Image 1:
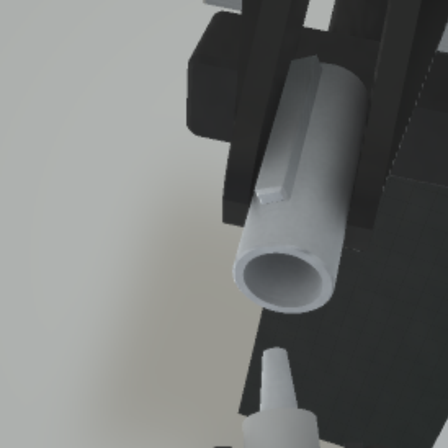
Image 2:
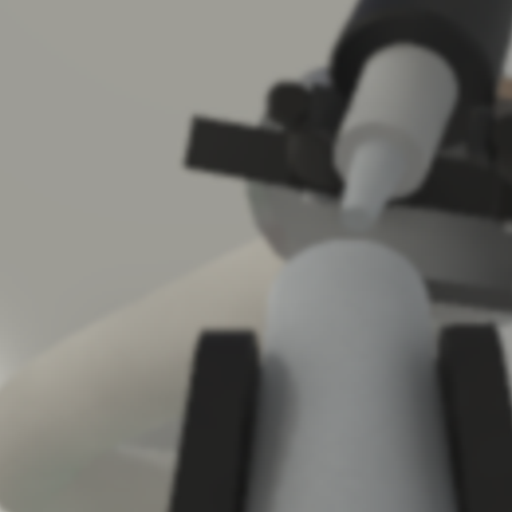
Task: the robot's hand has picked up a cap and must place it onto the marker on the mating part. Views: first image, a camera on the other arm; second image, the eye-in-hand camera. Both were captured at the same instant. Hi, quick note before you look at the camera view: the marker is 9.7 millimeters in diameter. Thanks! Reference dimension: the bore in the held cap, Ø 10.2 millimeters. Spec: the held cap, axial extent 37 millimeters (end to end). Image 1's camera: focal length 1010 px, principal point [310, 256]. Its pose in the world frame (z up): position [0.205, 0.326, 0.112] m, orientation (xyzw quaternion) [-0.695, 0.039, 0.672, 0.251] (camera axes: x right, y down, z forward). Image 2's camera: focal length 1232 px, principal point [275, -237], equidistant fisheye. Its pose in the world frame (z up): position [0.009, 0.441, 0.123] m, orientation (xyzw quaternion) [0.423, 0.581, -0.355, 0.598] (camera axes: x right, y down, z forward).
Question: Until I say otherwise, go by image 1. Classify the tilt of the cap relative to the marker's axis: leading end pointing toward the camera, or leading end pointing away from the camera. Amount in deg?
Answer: toward, 14°

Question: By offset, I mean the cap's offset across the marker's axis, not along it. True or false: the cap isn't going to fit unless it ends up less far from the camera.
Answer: False

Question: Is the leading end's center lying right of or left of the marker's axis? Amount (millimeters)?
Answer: right, 2 mm

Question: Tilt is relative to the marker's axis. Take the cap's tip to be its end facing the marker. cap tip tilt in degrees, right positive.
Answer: -14

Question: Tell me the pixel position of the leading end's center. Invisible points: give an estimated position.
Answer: [282, 281]

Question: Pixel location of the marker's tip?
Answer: [274, 352]

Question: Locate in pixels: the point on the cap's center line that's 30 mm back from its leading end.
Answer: [318, 129]

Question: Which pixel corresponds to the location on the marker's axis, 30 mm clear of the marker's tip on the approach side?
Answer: [260, 153]

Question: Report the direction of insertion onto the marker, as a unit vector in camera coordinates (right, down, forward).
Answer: [0.08, 0.87, -0.48]

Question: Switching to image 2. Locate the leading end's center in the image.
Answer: [347, 306]

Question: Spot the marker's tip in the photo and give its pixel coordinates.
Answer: [356, 219]

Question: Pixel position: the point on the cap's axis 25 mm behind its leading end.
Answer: [350, 493]

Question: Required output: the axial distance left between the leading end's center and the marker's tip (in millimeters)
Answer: 9 mm

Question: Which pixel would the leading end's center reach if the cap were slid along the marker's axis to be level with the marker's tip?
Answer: [372, 242]

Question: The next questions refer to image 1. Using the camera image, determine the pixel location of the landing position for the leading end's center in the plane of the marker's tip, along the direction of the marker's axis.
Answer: [287, 343]

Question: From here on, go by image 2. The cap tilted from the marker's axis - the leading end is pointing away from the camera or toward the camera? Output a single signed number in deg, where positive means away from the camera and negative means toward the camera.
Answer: 17

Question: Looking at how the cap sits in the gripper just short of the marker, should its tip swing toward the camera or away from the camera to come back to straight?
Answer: Its tip should swing 17° toward the camera.

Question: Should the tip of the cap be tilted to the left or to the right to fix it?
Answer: The tip should be tilted to the right.
